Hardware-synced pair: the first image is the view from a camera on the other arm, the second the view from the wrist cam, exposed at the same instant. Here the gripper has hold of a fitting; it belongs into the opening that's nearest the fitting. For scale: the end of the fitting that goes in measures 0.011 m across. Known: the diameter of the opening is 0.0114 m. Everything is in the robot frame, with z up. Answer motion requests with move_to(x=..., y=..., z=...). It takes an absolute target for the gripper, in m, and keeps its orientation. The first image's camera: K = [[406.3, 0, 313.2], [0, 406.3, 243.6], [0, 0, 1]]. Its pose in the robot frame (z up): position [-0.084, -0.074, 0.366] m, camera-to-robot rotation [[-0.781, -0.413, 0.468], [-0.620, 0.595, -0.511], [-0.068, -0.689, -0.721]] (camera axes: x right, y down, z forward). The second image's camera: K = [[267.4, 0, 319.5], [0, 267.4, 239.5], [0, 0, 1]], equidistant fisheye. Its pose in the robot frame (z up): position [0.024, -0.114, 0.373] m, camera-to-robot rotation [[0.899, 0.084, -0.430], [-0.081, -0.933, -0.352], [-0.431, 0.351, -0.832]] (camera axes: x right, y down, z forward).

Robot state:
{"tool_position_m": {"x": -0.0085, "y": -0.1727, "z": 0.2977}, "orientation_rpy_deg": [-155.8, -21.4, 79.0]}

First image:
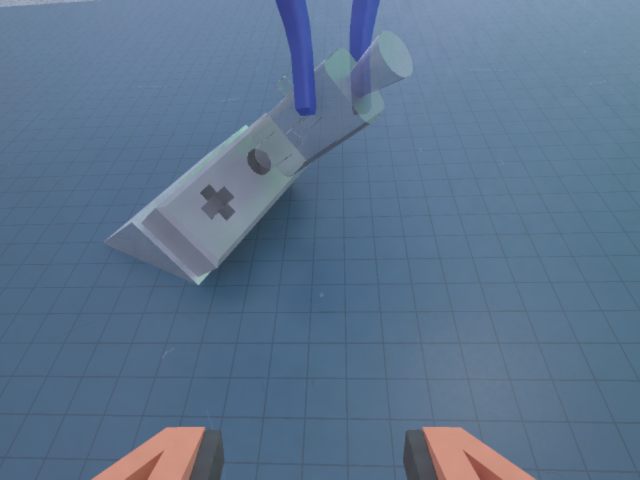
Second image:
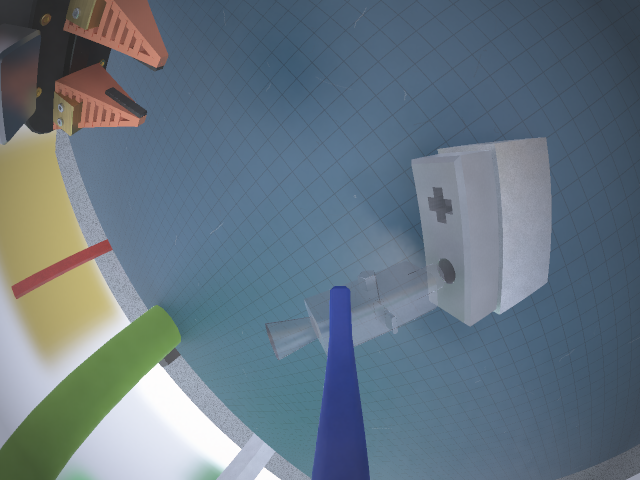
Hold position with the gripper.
move_to(x=-0.0085, y=-0.1727, z=0.2977)
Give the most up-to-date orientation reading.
[-155.8, -21.4, 79.0]
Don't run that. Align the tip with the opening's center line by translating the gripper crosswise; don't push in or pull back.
move_to(x=-0.0085, y=-0.1727, z=0.2977)
